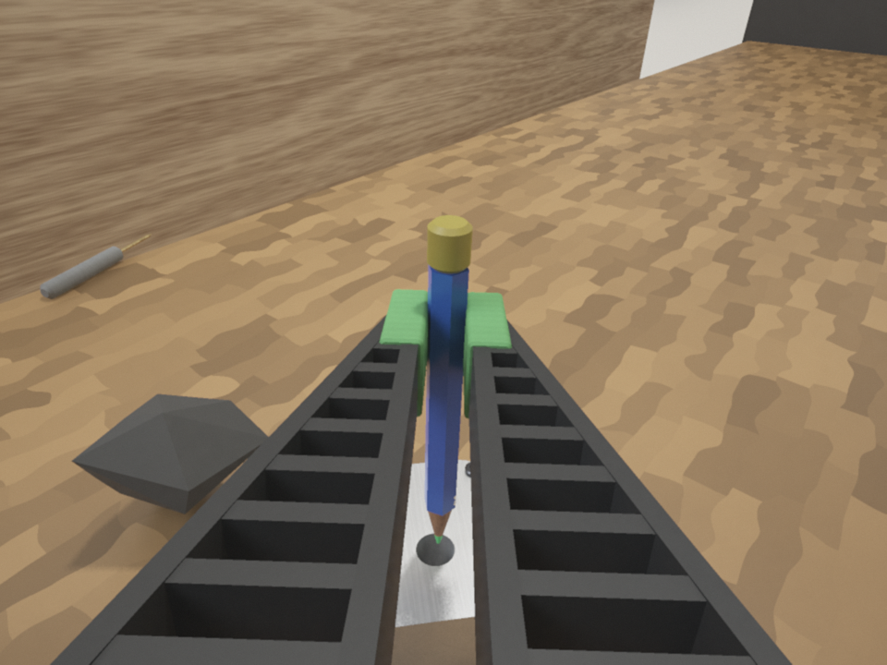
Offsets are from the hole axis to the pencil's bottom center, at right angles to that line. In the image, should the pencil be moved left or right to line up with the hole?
Left
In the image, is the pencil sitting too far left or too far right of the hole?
Right
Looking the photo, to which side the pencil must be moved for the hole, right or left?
Left
